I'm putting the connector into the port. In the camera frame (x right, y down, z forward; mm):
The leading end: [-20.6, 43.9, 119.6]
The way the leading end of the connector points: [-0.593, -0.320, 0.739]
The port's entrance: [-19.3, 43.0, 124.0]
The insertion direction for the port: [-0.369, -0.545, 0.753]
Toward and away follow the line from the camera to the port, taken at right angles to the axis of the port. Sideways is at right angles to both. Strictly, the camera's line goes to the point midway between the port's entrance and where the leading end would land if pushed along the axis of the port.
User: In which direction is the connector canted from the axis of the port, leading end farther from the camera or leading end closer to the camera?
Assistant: Farther
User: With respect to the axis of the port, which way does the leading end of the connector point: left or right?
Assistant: Left
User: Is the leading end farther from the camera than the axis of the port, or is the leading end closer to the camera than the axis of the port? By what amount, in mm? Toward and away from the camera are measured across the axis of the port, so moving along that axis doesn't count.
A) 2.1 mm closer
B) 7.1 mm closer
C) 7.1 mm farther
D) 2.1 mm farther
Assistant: A
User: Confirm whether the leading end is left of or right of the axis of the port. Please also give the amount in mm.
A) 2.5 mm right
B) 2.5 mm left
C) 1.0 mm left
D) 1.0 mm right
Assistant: B
